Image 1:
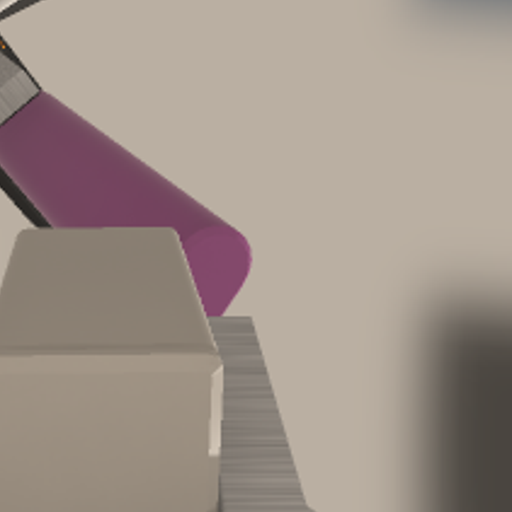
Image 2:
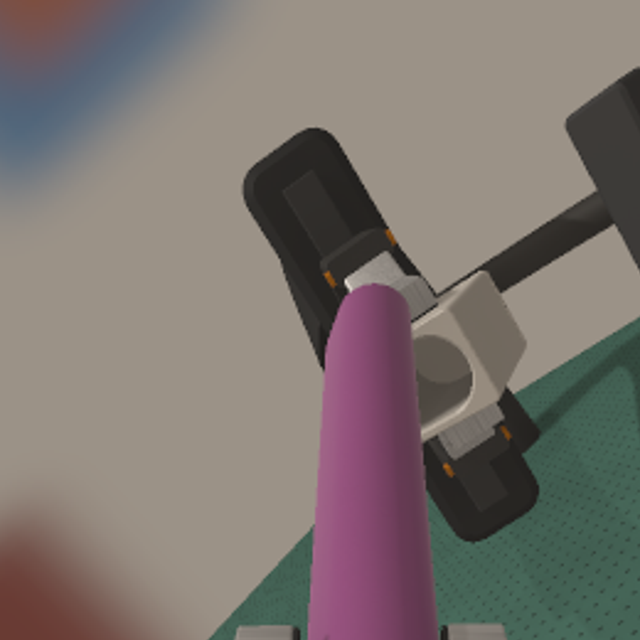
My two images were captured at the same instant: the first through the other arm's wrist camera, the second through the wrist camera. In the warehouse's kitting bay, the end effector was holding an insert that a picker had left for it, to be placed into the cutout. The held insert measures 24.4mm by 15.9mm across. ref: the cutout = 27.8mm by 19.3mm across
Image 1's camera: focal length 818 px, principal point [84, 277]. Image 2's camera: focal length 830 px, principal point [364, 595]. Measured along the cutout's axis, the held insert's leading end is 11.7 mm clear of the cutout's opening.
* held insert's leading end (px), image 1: [200, 292]
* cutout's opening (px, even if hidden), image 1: [98, 327]
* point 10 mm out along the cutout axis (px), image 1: [97, 304]
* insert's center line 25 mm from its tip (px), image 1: [141, 238]
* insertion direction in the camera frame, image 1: [-0.01, 0.33, -0.94]
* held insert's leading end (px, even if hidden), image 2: [367, 333]
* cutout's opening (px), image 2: [417, 388]
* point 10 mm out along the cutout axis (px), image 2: [406, 401]
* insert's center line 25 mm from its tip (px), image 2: [368, 393]
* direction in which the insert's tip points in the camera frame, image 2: [0.00, -0.71, 0.71]
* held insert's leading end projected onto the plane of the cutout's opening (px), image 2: [382, 320]
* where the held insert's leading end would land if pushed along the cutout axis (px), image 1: [209, 318]
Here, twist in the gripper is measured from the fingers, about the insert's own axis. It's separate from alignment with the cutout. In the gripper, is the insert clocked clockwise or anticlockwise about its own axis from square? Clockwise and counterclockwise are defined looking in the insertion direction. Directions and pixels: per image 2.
clockwise
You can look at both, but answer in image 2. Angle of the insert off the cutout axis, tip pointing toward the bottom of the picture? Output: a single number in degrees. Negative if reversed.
-13
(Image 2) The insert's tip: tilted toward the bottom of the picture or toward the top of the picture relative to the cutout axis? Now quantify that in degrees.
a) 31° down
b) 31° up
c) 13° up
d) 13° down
c
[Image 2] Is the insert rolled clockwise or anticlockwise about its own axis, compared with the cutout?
anticlockwise
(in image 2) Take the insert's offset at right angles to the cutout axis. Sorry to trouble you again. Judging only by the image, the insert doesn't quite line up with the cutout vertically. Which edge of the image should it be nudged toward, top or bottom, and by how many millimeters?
Bottom, 15.2 mm
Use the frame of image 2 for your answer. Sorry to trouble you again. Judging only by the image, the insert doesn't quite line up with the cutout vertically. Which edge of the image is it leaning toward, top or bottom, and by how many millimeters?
Top, 15.2 mm
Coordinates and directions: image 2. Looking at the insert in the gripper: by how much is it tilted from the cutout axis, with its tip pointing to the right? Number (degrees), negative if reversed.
-17
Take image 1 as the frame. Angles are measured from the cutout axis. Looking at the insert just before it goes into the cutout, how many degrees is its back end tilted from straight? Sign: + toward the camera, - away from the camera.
+11°
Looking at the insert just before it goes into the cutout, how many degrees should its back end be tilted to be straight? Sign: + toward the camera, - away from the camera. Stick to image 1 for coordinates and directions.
-11°
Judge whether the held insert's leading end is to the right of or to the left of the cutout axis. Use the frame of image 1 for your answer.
right
